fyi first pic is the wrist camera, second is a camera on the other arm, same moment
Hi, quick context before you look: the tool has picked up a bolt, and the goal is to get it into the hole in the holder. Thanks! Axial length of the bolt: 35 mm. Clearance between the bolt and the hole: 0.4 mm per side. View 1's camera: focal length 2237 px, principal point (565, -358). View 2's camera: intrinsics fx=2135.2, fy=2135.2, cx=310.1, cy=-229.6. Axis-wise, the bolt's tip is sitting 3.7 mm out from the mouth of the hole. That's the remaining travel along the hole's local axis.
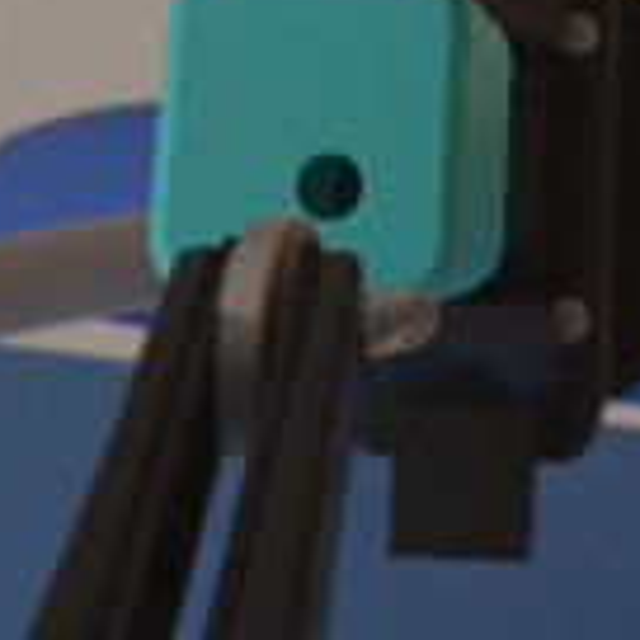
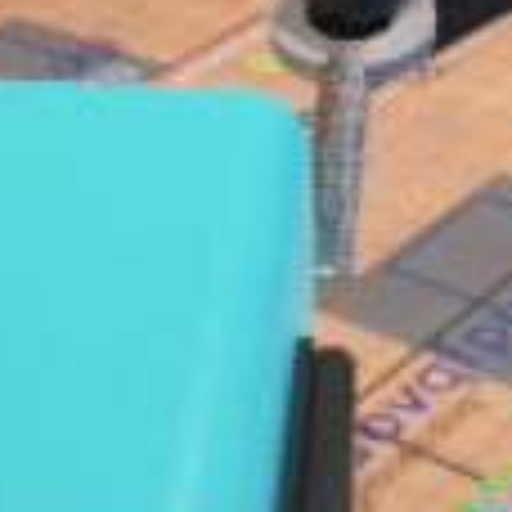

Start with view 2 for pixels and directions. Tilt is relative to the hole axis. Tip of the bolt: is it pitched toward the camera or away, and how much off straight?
Away, 8.0°
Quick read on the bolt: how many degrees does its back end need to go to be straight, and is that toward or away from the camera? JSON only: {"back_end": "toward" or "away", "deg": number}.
{"back_end": "away", "deg": 8.0}
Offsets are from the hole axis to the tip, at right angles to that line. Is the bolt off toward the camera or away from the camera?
away from the camera
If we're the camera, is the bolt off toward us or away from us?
away from us
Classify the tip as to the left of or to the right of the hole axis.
right
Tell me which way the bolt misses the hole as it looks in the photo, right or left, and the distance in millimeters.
Right, 9.0 millimeters
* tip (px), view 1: (411, 314)
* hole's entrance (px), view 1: (329, 186)
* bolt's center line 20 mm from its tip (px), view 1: (323, 330)
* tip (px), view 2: (320, 293)
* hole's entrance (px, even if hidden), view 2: (190, 241)
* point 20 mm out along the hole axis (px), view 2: (224, 76)
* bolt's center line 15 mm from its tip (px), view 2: (337, 143)
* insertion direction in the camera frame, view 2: [-0.07, 0.40, -0.91]
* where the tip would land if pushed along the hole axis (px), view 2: (316, 329)
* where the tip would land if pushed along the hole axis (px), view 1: (417, 312)
